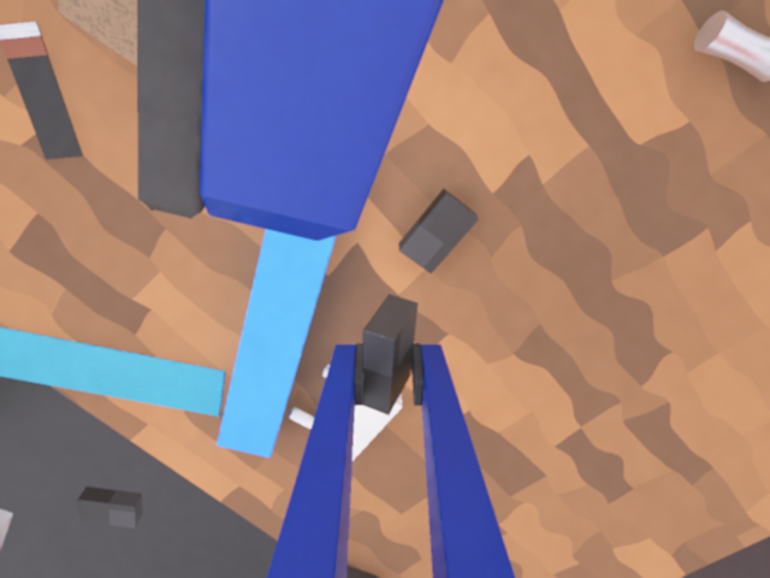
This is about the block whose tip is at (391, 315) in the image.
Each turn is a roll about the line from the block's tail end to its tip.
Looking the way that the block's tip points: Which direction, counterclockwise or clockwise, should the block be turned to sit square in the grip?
clockwise

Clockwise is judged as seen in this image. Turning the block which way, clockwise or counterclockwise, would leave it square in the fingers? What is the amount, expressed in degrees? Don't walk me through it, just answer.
24° counterclockwise

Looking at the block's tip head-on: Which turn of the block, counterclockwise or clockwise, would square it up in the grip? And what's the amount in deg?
24° counterclockwise
